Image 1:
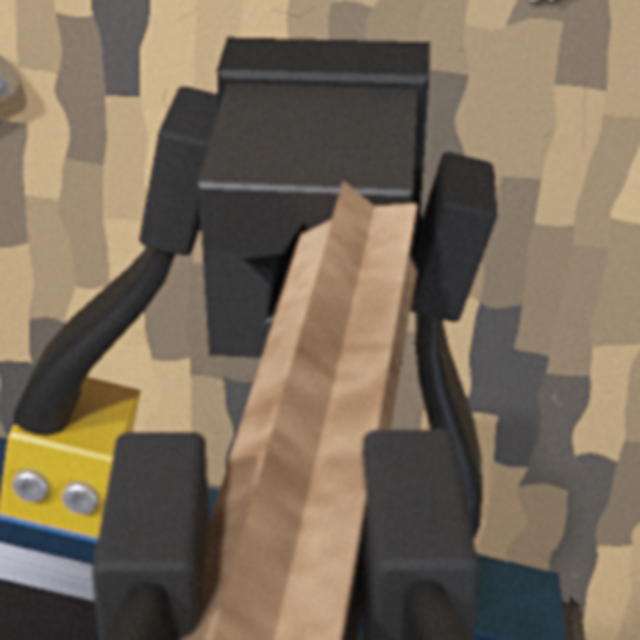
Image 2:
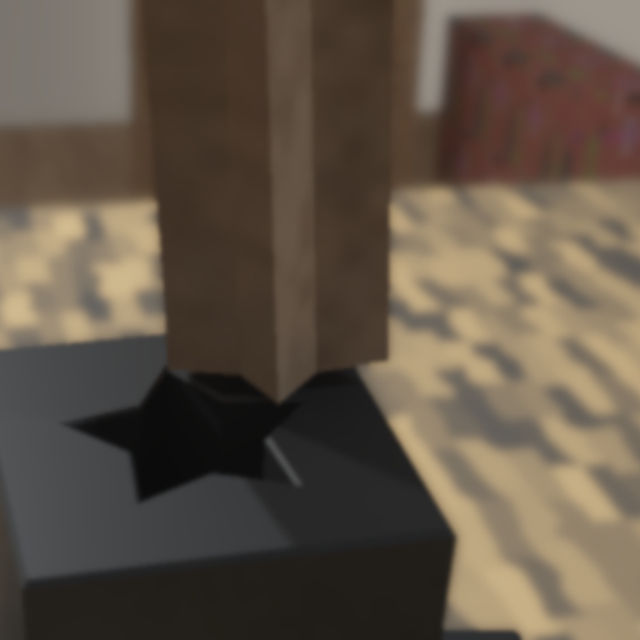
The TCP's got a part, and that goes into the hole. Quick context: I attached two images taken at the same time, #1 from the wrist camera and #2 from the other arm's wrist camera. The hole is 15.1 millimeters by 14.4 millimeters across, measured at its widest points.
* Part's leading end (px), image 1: (364, 236)
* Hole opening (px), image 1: (304, 279)
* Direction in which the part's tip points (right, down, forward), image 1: [0.18, -0.55, 0.82]
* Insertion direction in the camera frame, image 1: [0.12, -0.63, 0.77]
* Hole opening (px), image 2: (194, 432)
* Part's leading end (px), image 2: (278, 350)
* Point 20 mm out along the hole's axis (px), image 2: (201, 115)
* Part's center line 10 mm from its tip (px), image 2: (273, 202)
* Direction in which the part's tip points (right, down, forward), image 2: [0.06, 0.82, 0.56]
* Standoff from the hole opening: 1 mm
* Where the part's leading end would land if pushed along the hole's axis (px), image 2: (277, 362)
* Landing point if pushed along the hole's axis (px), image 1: (365, 232)
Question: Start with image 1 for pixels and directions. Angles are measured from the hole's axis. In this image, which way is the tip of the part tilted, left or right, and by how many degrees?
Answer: Right, 4 degrees
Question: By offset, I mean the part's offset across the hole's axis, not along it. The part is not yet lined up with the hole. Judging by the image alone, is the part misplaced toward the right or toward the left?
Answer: Toward the right
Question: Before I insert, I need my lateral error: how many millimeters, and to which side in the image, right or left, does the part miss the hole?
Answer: 6 mm, right
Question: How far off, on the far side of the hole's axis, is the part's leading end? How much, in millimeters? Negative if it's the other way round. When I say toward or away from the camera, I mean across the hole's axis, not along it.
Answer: -8
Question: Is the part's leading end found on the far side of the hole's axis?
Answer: No
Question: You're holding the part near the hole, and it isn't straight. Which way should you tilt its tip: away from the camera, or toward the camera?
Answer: toward
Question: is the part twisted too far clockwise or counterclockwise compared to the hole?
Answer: counterclockwise
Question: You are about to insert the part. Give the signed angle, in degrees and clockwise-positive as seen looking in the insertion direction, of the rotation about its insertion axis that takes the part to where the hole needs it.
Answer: +21°
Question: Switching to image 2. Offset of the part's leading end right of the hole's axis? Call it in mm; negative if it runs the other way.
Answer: 5
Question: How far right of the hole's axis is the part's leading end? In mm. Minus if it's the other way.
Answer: 5
